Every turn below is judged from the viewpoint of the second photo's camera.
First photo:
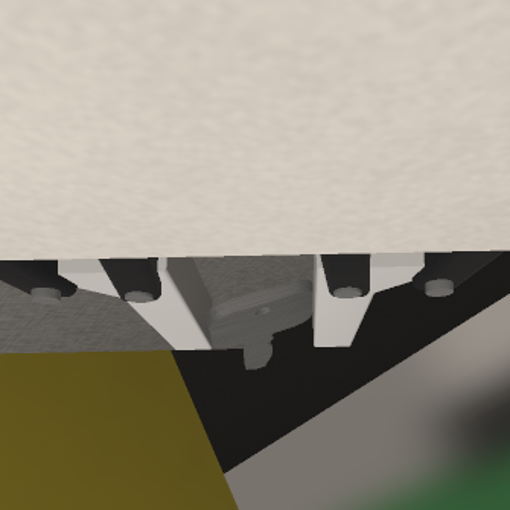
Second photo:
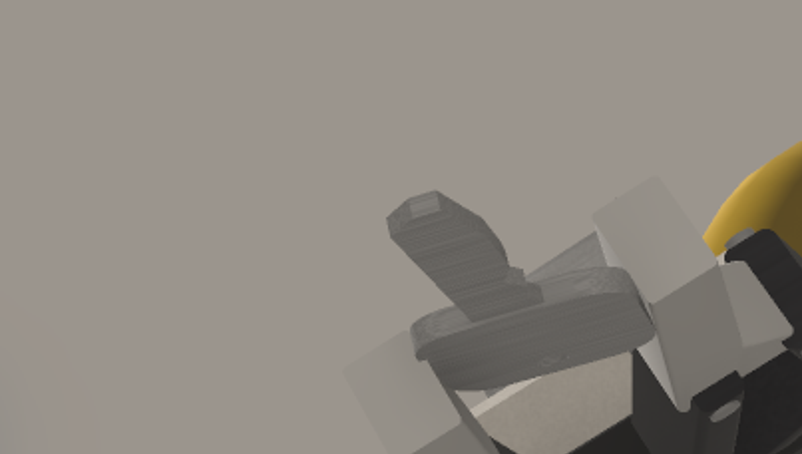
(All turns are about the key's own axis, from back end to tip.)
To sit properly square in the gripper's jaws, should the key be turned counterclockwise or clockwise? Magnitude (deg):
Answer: counterclockwise, 18°

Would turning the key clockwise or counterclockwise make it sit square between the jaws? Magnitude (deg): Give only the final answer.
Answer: counterclockwise, 18°
